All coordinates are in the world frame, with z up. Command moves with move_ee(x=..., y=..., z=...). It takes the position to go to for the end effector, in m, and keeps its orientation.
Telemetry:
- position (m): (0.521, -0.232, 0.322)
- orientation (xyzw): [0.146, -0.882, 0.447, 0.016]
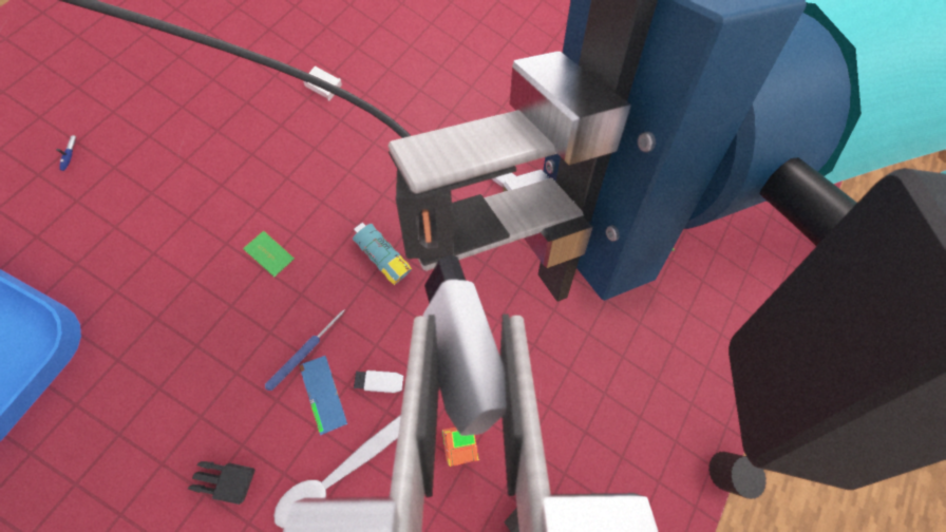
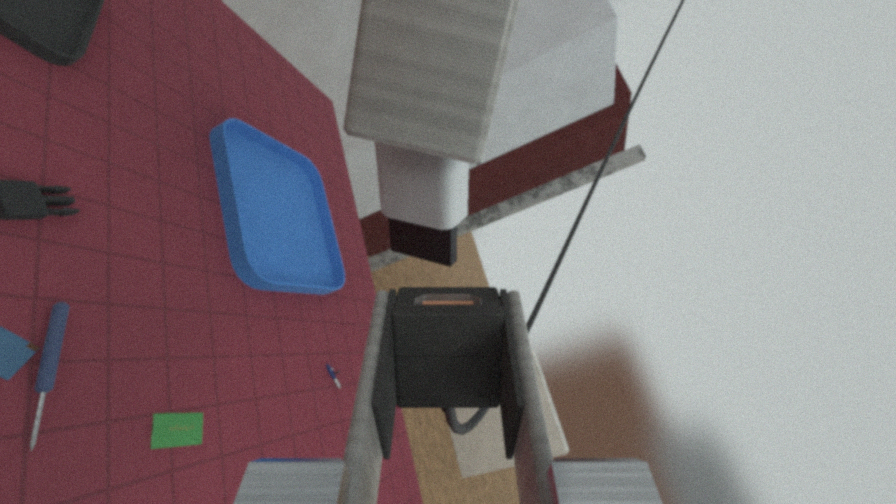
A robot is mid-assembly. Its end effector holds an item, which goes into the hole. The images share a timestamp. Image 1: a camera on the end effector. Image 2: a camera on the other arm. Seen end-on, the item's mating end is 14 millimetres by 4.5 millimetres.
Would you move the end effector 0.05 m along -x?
move_ee(x=0.471, y=-0.232, z=0.322)
